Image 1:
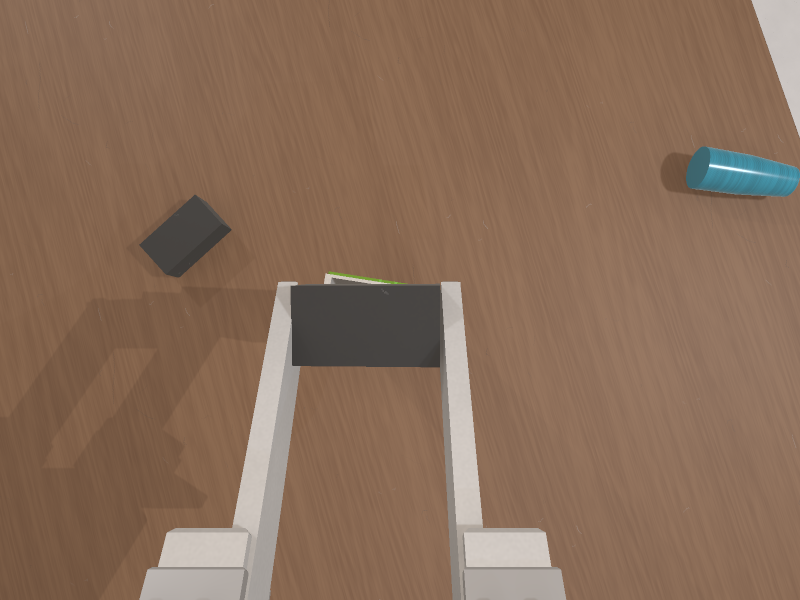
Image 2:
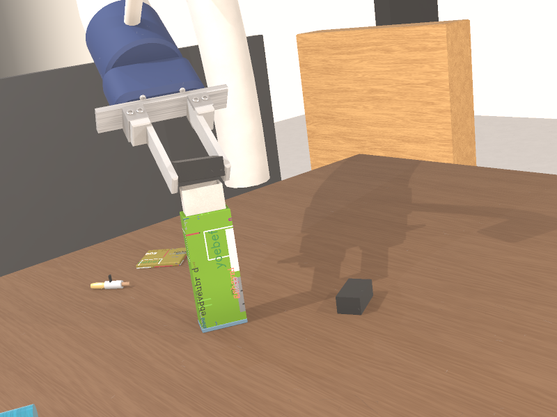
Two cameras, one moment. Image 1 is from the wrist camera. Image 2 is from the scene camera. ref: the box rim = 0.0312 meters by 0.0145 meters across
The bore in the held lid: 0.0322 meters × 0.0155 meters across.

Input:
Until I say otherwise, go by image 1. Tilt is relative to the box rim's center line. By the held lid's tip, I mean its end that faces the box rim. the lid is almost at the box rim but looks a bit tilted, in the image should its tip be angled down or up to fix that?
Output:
its tip should be angled down.
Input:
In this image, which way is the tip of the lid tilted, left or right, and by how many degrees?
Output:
Right, 3.9 degrees
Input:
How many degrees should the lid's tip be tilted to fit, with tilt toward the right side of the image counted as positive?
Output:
-3.9°
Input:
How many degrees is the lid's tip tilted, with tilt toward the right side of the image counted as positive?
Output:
3.9°
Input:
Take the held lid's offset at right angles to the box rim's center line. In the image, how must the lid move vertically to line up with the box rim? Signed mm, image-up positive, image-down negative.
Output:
+3.8 mm
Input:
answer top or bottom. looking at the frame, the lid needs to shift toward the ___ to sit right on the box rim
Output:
top
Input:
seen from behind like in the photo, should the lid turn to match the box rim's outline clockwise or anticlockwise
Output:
clockwise
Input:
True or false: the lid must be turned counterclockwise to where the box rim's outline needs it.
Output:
False
